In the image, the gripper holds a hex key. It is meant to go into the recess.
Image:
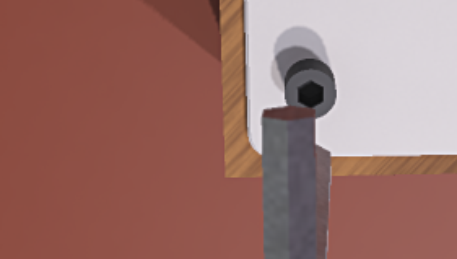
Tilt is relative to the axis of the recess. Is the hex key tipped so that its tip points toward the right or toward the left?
Its tip points toward the right.
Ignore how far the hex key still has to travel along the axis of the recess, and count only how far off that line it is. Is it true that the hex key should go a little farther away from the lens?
Yes
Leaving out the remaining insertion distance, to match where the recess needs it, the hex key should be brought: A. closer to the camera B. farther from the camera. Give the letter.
B
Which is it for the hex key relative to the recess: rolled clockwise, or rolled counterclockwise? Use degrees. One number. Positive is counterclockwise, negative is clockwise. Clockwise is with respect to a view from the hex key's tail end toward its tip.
0.0
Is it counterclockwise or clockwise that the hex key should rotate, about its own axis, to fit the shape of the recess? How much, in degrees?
0.0°
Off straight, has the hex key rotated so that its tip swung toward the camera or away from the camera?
Away from the camera
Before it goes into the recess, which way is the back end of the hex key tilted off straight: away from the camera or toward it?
The back end is tilted 4.0° toward the camera.
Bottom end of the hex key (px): [316, 159]
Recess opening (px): [310, 94]
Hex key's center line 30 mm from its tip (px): [310, 237]
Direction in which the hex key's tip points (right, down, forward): [0.00, -0.27, 0.96]
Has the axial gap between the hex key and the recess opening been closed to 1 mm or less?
No
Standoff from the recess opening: 43.9 mm
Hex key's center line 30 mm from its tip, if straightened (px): [324, 253]
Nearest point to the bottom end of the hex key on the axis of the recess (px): [318, 194]
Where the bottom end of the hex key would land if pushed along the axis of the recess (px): [308, 65]
